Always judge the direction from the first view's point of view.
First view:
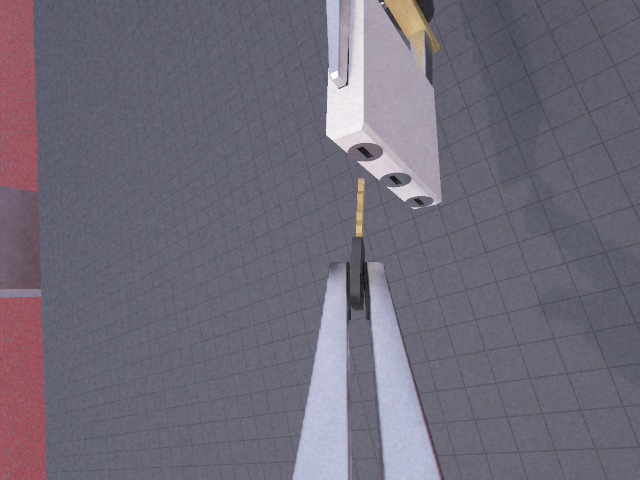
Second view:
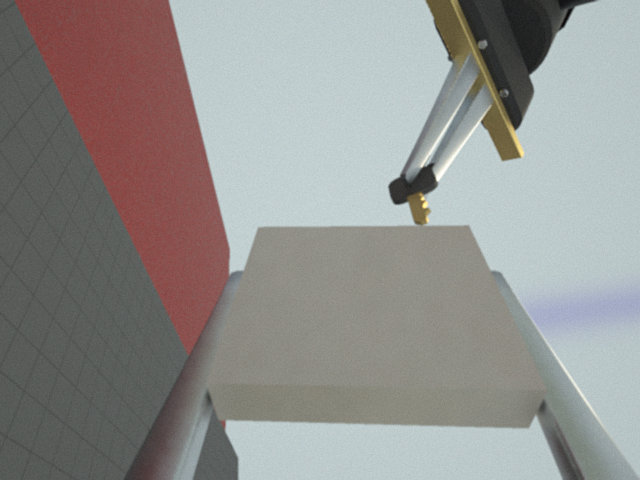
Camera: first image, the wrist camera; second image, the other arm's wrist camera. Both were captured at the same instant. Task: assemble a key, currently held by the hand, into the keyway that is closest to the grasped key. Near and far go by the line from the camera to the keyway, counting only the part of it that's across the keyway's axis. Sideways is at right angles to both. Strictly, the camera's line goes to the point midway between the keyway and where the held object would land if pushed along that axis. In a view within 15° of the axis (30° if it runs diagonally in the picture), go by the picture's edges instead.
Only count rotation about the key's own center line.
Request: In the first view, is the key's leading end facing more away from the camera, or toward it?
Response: away
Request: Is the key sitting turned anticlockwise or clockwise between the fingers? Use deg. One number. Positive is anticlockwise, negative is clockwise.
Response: 6
